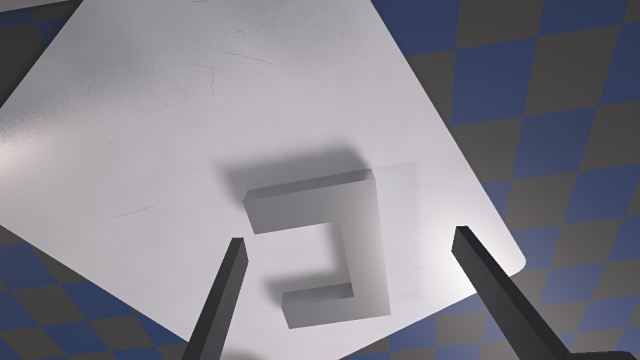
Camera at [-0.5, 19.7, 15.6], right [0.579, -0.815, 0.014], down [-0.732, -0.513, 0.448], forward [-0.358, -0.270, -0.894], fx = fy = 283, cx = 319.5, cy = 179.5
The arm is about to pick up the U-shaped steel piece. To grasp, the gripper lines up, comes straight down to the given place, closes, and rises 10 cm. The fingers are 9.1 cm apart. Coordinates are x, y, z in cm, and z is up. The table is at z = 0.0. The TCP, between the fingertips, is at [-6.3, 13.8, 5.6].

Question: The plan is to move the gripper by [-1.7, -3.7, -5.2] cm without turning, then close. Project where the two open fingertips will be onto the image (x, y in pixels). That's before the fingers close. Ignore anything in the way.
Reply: [300, 237] and [437, 230]

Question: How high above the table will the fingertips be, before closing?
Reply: 0.4 cm

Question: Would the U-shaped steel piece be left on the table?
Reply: No
